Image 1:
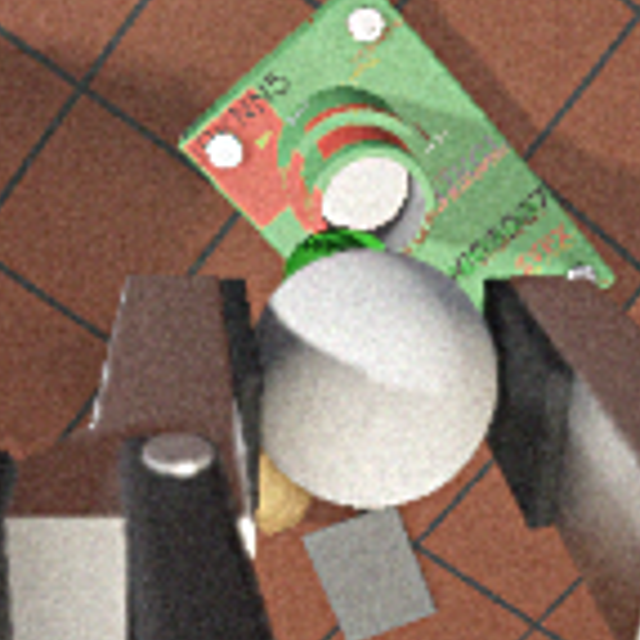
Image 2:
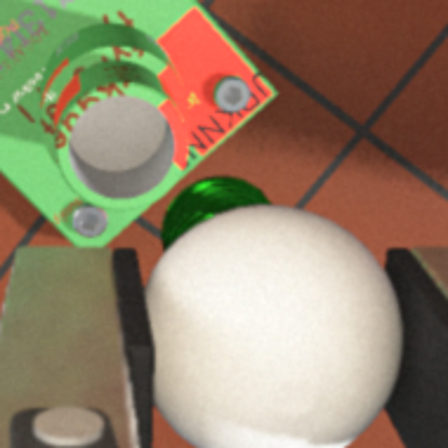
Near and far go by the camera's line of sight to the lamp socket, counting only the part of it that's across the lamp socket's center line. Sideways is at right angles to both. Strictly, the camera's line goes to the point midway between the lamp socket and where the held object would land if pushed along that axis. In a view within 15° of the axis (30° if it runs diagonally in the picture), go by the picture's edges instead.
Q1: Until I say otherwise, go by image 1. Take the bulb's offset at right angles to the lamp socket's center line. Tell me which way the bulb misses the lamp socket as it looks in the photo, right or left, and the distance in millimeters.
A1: Left, 7.9 millimeters
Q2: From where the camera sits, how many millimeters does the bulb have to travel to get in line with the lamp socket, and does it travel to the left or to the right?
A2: 7.9 mm, to the right
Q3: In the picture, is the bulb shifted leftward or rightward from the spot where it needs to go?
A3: It's shifted leftward.
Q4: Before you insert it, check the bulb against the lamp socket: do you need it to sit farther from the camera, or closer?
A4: Farther
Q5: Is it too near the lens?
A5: Yes
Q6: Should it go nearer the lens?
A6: No
